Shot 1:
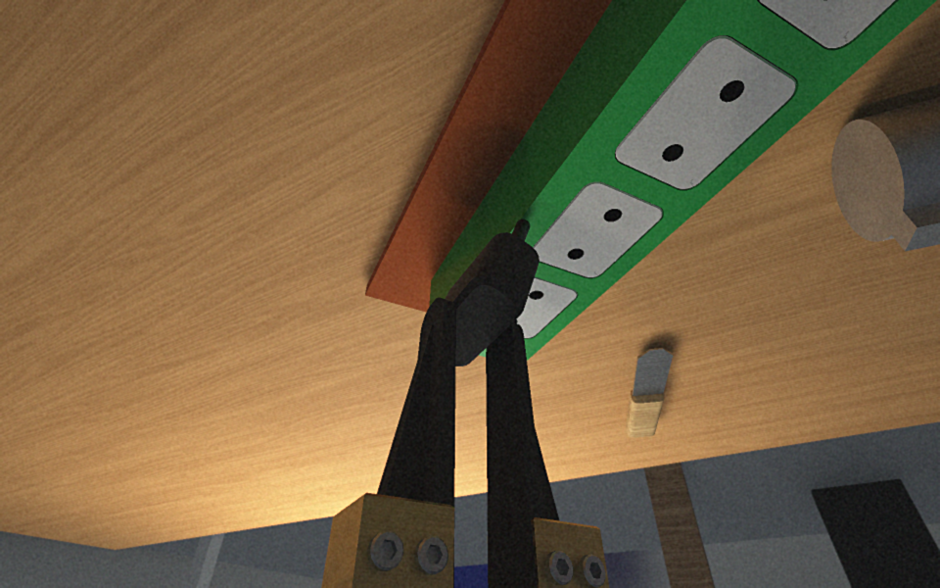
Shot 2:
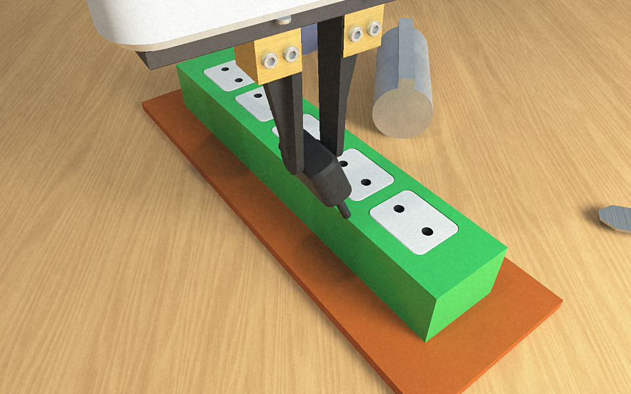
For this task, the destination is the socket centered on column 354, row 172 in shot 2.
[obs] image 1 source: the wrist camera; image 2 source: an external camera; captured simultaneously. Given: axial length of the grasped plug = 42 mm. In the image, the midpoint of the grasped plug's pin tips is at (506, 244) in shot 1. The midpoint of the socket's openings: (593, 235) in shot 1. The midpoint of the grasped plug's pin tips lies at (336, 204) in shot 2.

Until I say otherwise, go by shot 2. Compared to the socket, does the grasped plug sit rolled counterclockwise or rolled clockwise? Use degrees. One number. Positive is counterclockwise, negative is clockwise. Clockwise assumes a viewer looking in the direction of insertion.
-4
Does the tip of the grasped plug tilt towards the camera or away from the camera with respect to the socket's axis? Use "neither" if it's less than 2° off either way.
away
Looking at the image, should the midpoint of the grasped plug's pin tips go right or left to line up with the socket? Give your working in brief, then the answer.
Tip at (336, 204), socket at (354, 172)
Gap along the axis ≈ 1.3 mm
Pushed straight in, it lands at (336, 206)
Its miss has a component of 16.7 px left
Scale that way ≈ 1.95 px/mm
Offset = 16.7 / 1.95 = 8.6 mm
So: right
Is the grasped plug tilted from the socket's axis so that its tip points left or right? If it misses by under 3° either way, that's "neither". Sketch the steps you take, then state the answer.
Tip at (336, 204)
30 mm back along its center line: (314, 167)
If it were straight, that would be at (337, 157)
The difference has a component of 21.6 px left
At about 2.23 px/mm, that's 21.6 / 2.23 = 9.7 mm
Its rear end leans asin(9.7 / 30) = 19° that way, so its tip points right
So: right
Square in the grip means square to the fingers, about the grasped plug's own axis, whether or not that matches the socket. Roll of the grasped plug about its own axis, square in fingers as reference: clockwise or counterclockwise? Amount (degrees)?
clockwise, 1°
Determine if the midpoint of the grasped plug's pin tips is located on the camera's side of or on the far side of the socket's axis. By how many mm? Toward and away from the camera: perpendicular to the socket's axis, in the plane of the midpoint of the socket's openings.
camera's side, 26.3 mm
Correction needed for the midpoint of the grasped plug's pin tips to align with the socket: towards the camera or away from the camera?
away
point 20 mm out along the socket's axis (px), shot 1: (604, 284)
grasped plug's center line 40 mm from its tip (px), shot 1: (470, 324)
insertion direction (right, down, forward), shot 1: [0.00, -0.79, 0.62]
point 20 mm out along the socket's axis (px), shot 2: (355, 142)
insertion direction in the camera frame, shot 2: [0.01, 0.73, 0.69]
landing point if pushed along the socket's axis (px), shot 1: (506, 241)
